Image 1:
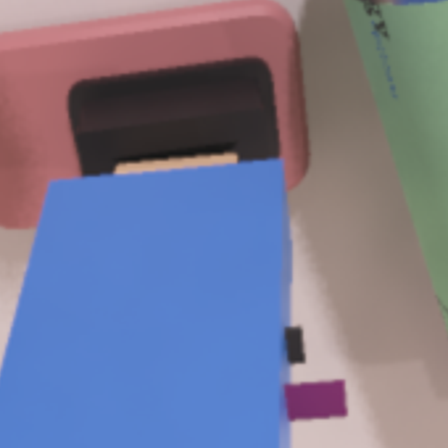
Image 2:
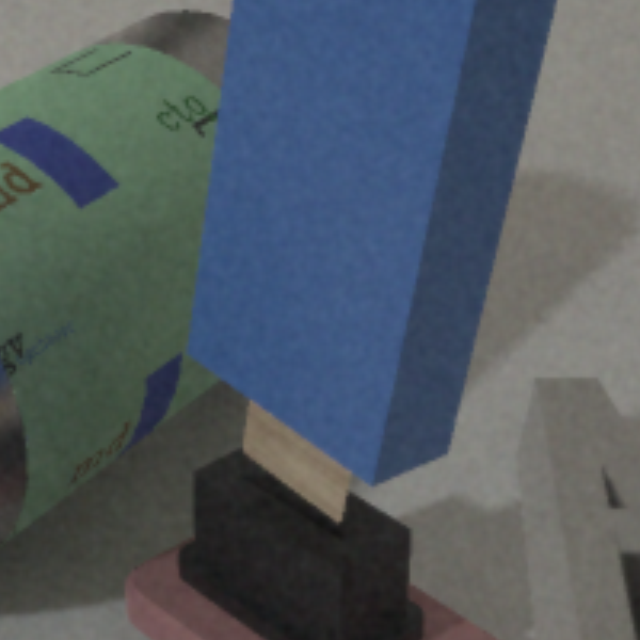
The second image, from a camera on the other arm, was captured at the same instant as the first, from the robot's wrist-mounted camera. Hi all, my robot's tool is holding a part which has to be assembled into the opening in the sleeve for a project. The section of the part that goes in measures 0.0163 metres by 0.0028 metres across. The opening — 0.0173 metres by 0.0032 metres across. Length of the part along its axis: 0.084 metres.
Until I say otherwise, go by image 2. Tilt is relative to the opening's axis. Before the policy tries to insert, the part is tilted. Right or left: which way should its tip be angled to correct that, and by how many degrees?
Right, 7.8 degrees
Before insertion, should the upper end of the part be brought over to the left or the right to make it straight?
left
